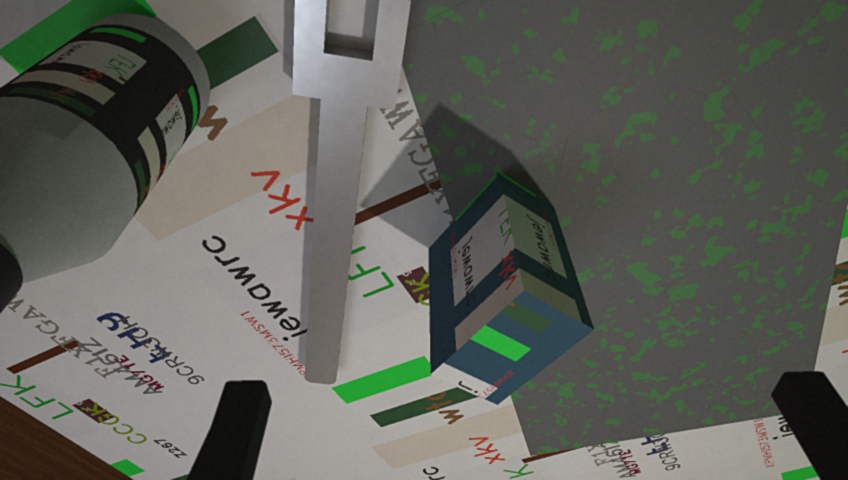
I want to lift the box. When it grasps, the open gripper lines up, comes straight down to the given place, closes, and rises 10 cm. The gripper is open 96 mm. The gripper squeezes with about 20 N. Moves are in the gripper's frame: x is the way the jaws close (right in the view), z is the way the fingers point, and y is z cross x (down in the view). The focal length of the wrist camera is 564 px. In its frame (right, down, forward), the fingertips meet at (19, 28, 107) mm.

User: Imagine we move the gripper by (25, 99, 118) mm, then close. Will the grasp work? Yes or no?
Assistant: Yes

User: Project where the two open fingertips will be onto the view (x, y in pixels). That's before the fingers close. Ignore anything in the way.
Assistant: (418, 312) and (626, 309)

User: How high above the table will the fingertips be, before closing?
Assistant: 65 mm
